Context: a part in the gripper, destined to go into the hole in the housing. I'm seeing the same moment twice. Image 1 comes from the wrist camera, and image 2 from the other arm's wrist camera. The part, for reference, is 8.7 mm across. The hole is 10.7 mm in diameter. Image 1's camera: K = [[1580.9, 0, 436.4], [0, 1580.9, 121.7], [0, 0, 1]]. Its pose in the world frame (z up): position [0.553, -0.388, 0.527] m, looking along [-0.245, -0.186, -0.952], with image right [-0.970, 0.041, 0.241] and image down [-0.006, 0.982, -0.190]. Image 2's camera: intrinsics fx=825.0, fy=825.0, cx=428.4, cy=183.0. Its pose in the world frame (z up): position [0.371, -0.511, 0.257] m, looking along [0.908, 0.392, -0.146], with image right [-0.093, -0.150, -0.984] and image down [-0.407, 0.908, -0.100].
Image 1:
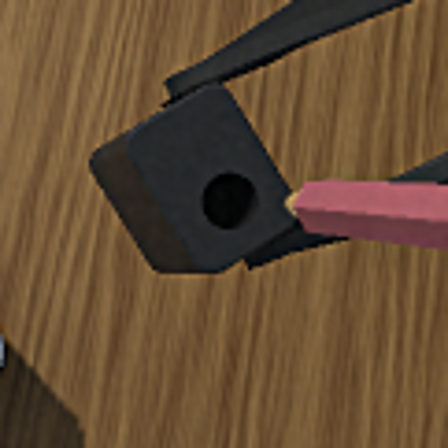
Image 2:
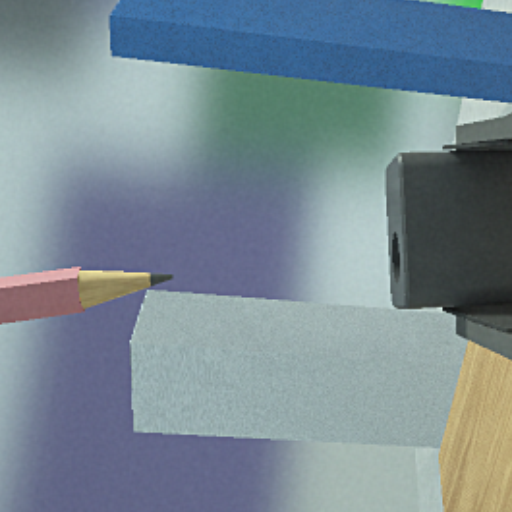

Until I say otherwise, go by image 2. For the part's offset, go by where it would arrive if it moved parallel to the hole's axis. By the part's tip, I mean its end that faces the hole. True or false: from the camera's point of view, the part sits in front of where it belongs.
False
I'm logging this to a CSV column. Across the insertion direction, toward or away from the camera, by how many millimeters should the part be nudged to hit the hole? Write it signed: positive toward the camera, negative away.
1
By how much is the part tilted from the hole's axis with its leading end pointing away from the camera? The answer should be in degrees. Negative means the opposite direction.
+2
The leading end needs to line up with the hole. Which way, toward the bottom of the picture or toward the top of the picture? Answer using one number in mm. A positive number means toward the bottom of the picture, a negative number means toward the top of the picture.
-2
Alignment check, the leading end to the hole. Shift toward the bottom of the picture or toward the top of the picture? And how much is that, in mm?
Up, 2 mm
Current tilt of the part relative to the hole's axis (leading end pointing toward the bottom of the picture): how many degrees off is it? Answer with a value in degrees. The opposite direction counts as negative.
-5
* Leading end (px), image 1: [285, 202]
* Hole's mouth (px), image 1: [230, 201]
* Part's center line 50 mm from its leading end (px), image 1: [405, 213]
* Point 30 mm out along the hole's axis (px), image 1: [267, 194]
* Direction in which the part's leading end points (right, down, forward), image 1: [-0.40, 0.02, 0.92]
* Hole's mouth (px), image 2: [395, 258]
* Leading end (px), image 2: [172, 276]
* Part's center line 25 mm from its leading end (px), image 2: [36, 295]
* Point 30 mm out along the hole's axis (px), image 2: [246, 265]
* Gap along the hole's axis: 44 mm
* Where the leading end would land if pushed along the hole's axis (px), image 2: [395, 265]
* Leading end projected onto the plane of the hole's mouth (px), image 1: [228, 212]
